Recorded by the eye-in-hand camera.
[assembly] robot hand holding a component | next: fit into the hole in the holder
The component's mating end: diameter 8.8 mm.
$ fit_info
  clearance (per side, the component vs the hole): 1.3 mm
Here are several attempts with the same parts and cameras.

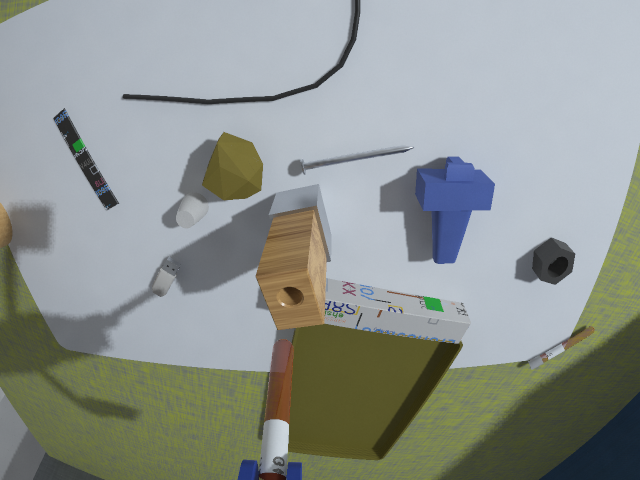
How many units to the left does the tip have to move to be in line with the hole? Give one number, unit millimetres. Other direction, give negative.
0.3

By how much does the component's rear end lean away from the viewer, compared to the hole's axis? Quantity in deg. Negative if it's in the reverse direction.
2

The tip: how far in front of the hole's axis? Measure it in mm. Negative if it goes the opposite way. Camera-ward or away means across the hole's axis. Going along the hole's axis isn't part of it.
-2.1

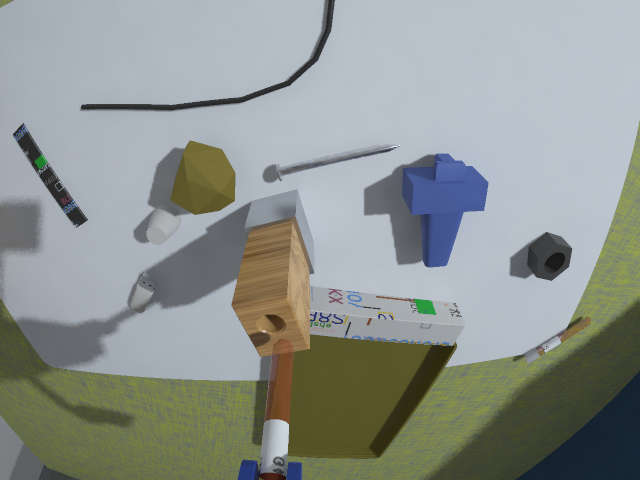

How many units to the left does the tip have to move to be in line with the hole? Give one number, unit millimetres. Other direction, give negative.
6.1

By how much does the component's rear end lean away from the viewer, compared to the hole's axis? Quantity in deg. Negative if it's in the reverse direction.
0

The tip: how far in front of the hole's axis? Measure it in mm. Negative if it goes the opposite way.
-1.1
